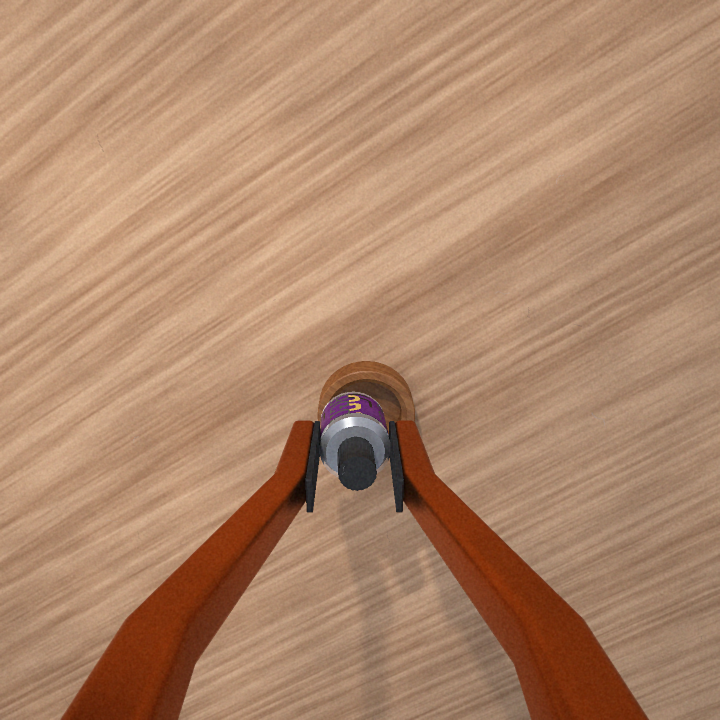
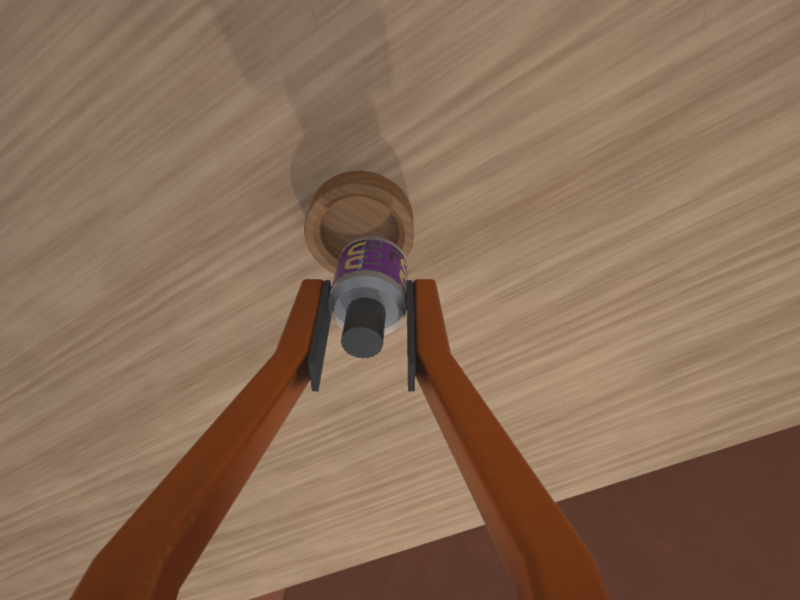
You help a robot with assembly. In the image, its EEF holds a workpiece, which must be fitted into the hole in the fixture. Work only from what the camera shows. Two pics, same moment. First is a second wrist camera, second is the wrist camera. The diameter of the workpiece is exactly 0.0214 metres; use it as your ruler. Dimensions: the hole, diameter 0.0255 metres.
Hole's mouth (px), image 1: (366, 417)
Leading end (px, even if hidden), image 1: (352, 419)
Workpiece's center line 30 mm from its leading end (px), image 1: (356, 463)
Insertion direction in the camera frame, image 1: [0.00, -0.34, 0.94]
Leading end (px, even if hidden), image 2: (373, 263)
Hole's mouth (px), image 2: (359, 236)
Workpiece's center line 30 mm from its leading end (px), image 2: (364, 327)
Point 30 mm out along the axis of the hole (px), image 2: (352, 291)
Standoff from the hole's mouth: 9.8 mm
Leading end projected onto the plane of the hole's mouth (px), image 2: (375, 246)
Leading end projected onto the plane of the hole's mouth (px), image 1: (352, 406)

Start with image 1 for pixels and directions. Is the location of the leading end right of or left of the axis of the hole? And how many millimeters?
Left, 4.8 mm

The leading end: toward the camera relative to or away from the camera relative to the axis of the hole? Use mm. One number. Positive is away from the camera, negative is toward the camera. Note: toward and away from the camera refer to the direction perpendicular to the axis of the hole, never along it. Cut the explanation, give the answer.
-4.1

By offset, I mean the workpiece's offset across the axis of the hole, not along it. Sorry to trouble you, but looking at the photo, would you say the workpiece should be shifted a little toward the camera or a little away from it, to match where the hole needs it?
away

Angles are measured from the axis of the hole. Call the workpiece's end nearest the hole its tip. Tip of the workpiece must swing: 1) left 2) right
2
